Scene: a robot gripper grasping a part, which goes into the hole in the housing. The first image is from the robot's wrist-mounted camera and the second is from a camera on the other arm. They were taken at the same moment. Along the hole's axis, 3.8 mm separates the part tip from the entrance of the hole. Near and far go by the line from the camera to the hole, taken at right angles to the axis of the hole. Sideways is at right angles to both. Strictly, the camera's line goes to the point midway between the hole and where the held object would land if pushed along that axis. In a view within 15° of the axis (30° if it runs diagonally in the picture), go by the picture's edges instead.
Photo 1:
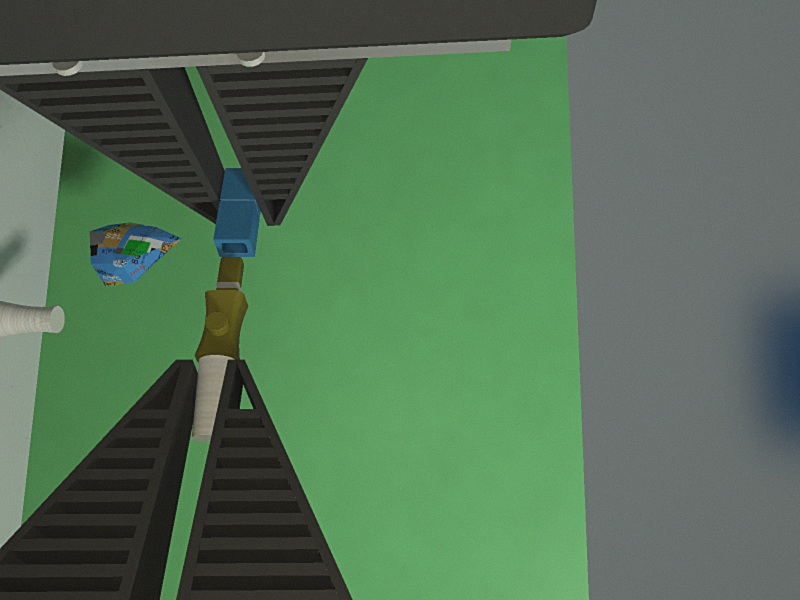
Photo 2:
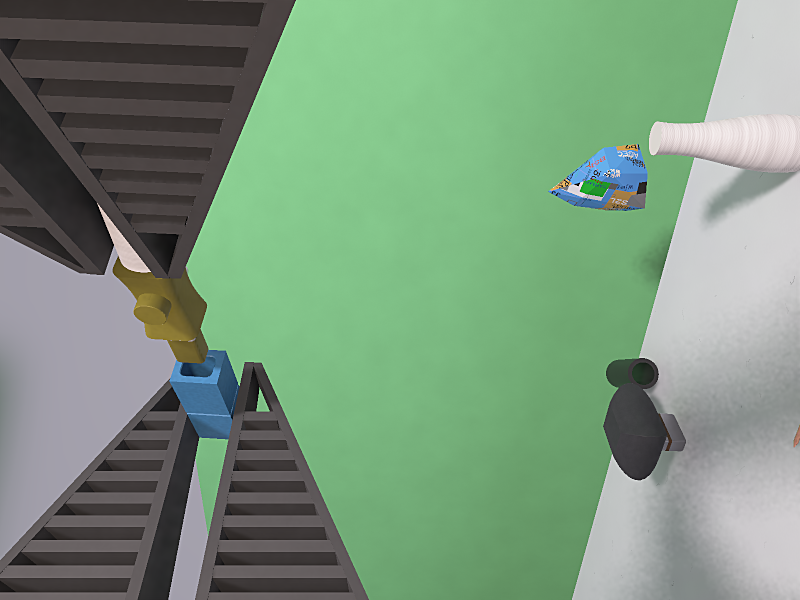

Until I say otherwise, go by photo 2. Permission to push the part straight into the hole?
Yes. It's lined up and straight, so push it straight in.

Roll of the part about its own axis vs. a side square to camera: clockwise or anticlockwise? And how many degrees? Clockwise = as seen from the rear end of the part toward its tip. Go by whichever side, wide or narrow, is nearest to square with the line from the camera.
clockwise, 34°

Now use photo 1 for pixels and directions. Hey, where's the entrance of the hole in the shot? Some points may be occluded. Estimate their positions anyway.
(234, 248)

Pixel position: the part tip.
(232, 261)

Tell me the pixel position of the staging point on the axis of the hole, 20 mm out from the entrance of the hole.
(224, 318)

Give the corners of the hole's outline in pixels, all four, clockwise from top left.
(220, 243), (244, 243), (248, 253), (224, 253)

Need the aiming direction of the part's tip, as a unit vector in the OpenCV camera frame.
[-0.01, -0.85, 0.53]

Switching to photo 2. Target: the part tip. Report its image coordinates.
(193, 354)

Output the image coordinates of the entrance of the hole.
(198, 365)

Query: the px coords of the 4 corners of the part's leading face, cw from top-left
(181, 345), (209, 347), (204, 364), (176, 362)

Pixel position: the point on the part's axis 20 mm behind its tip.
(162, 286)

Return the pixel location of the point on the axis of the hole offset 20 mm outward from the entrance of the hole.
(168, 301)

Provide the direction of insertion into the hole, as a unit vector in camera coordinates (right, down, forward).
[0.00, 0.62, 0.79]

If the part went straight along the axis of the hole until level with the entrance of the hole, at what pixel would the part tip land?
(198, 365)

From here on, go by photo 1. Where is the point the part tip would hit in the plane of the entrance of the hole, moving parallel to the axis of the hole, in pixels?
(234, 248)
